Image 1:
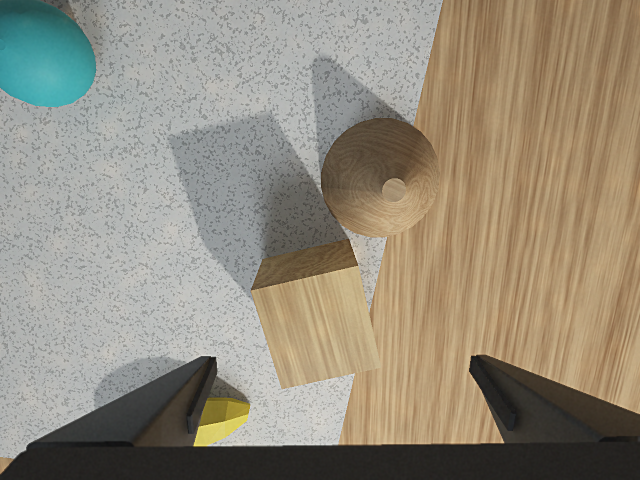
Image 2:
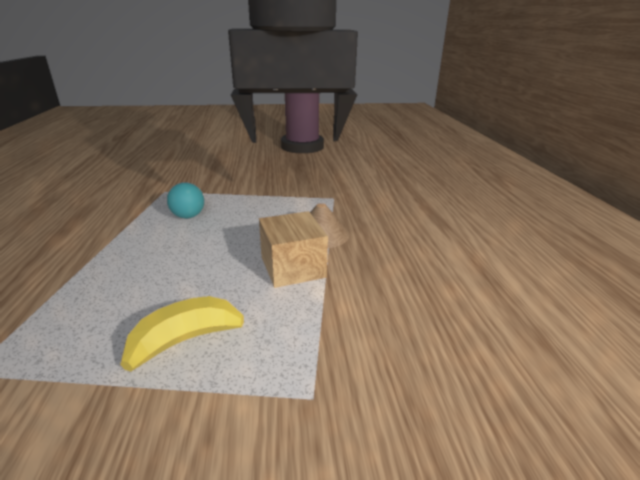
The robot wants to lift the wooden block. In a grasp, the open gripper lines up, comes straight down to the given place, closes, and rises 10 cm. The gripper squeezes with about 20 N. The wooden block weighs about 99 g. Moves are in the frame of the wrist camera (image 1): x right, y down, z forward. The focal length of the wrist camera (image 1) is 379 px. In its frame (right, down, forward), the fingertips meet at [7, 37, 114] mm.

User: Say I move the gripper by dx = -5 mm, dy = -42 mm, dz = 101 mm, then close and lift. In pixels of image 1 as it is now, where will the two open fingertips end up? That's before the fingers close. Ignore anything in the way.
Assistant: [256, 231] and [389, 231]

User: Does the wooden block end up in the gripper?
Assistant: No

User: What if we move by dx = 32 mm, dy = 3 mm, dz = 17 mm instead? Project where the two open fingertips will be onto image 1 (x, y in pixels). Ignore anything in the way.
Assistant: [324, 355] and [541, 354]

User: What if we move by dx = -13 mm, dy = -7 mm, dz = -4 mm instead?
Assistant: [166, 345] and [429, 344]

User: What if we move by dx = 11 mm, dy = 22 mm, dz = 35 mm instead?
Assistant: [270, 390] and [462, 389]

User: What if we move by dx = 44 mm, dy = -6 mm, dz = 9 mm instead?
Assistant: [362, 337] and [593, 336]
